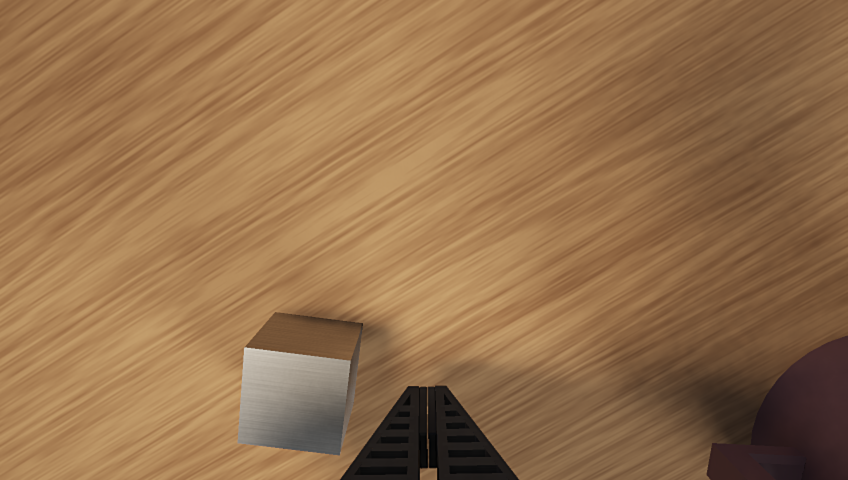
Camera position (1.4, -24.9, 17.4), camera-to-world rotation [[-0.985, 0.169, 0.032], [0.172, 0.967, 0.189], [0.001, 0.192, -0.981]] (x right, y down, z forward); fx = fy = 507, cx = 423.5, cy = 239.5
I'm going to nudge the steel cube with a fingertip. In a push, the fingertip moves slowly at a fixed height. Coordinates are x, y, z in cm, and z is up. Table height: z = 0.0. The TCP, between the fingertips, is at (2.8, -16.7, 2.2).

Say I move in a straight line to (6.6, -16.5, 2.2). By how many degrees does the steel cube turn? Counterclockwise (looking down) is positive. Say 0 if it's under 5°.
-34
